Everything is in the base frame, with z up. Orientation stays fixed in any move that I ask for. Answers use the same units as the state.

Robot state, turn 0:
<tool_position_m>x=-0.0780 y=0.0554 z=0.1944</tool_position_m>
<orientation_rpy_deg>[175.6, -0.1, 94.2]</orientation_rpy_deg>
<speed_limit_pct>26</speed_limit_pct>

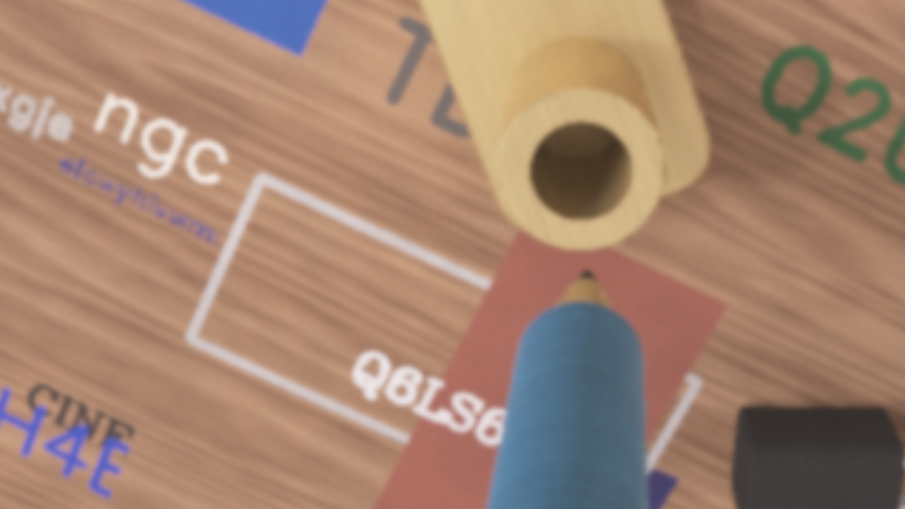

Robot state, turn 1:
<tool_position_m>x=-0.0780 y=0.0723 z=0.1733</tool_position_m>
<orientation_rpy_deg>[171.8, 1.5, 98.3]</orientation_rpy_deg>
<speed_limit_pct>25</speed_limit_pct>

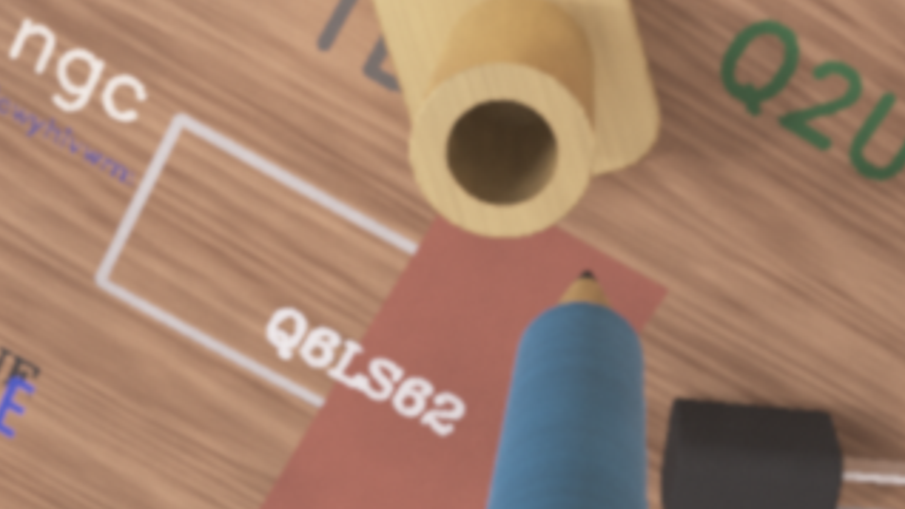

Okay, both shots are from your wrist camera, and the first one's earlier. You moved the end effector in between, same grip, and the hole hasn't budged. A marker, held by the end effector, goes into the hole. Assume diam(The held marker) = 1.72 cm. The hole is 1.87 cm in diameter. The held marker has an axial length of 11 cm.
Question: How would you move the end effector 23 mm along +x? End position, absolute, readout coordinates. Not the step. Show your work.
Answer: Now at x=-0.0780 y=0.0723 z=0.1733
Move by x=0.0230 y=0.0000 z=0.0000
x: -0.0780 + 0.0230 = -0.0550
y: 0.0723 + 0.0000 = 0.0723
z: 0.1733 + 0.0000 = 0.1733
Final answer: x=-0.0550 y=0.0723 z=0.1733
